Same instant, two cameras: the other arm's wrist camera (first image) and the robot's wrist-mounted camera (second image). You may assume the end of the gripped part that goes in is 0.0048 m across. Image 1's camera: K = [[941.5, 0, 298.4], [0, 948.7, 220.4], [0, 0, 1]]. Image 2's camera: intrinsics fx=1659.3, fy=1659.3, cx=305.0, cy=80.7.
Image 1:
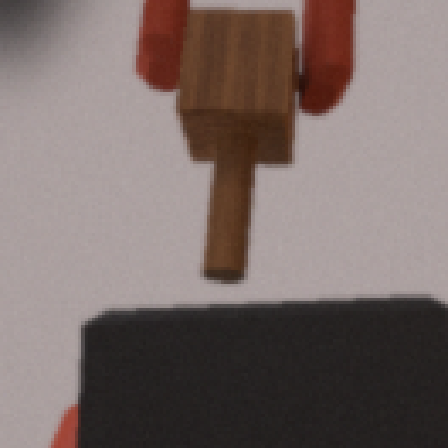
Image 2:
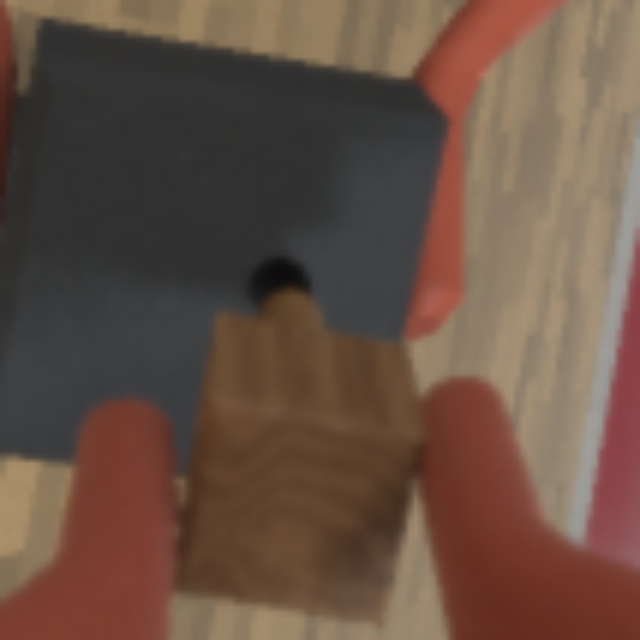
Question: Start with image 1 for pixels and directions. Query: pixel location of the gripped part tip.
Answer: (223, 276)
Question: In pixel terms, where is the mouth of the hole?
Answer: (224, 342)
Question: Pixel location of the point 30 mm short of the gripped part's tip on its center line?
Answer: (246, 38)
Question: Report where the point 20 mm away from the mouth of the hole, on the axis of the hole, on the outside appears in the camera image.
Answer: (223, 167)
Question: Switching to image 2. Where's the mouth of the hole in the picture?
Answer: (279, 287)
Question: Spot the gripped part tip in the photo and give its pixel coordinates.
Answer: (290, 321)
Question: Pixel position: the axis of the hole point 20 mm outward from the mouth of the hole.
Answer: (312, 390)
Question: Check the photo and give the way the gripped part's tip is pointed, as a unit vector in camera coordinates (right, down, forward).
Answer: [-0.03, -0.23, 0.97]
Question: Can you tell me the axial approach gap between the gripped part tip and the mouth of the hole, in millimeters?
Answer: 7.3 mm
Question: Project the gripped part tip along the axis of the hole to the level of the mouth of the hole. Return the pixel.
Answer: (279, 287)
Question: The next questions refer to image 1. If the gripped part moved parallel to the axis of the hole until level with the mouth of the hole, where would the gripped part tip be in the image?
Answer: (224, 342)
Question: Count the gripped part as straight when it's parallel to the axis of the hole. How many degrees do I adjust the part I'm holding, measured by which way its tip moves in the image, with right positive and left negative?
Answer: 6°
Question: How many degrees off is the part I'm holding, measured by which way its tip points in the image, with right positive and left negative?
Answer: -6°
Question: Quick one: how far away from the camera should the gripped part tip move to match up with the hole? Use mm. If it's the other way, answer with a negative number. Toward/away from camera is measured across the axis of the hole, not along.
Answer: 0.0
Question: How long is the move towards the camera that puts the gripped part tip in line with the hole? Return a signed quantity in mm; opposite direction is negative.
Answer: 0.0
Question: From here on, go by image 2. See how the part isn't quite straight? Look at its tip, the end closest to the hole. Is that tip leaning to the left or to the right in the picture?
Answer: Right
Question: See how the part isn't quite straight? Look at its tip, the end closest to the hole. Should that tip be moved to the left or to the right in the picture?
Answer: Left
